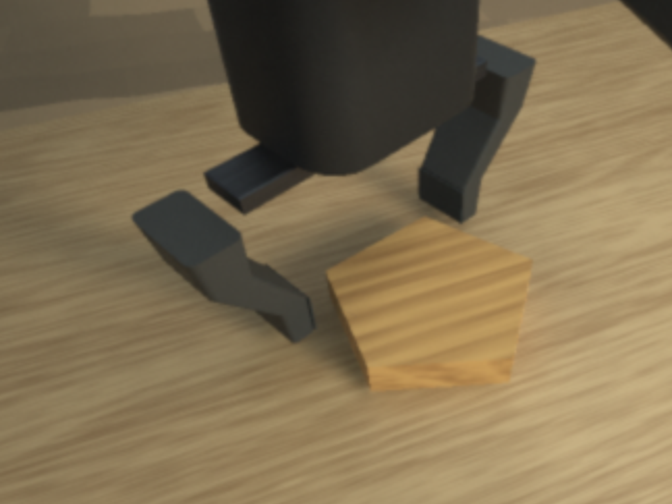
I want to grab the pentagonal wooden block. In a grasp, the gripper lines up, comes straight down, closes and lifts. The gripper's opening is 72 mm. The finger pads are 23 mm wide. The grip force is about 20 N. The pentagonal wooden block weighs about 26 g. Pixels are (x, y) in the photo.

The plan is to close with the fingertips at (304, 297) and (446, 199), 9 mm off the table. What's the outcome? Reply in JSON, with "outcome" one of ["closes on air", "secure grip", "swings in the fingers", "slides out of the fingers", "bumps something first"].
{"outcome": "secure grip"}
